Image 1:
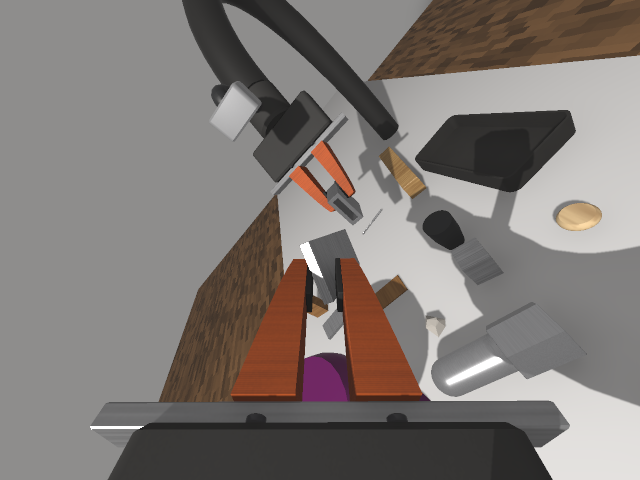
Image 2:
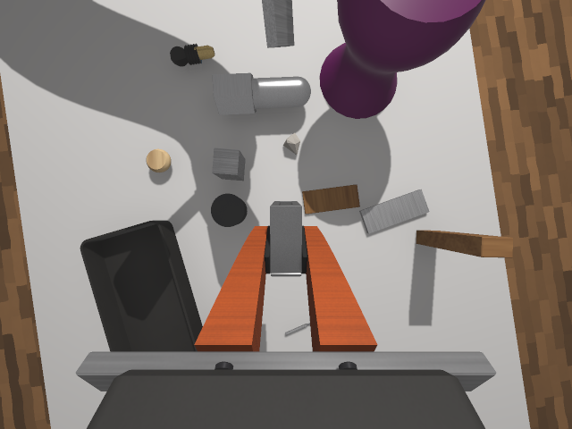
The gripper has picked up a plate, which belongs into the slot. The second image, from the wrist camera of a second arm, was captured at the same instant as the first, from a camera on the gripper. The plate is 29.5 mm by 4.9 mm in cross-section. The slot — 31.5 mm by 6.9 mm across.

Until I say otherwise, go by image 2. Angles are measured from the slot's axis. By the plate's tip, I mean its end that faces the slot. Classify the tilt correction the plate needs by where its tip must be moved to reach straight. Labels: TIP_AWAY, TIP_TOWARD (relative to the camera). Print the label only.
TIP_TOWARD

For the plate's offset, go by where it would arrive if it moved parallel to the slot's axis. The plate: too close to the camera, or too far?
Too close

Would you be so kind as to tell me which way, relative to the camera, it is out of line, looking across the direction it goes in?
Toward the camera

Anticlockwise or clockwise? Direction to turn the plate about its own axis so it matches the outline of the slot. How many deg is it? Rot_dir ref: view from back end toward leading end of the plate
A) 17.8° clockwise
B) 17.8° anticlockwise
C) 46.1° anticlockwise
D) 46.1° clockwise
B

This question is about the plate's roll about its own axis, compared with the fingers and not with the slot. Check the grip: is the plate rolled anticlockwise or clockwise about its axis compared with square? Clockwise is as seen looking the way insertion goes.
Anticlockwise
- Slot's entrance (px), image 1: (345, 210)
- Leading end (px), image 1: (349, 247)
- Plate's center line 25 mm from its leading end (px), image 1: (342, 253)
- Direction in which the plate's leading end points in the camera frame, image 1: [0.31, -0.12, 0.94]
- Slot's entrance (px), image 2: (285, 202)
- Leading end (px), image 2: (282, 46)
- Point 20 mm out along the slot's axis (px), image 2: (285, 166)
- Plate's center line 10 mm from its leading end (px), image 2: (279, 18)
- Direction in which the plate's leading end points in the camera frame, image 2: [0.09, 0.78, 0.61]
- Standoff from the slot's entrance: 76.4 mm
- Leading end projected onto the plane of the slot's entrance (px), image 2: (282, 203)
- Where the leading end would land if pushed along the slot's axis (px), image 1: (342, 205)

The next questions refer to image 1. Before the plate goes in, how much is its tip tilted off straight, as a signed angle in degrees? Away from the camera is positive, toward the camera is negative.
+29.5°

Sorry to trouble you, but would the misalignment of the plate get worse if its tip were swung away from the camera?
Yes

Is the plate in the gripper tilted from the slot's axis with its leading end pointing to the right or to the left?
Right

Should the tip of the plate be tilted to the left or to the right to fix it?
The tip should be tilted to the left.
